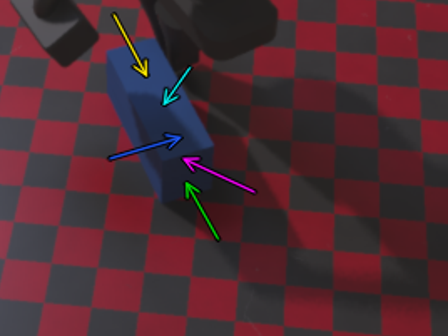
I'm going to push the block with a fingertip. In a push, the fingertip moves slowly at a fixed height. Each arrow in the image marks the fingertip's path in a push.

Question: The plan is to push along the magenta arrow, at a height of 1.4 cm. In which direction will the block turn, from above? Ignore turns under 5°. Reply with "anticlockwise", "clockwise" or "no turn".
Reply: clockwise
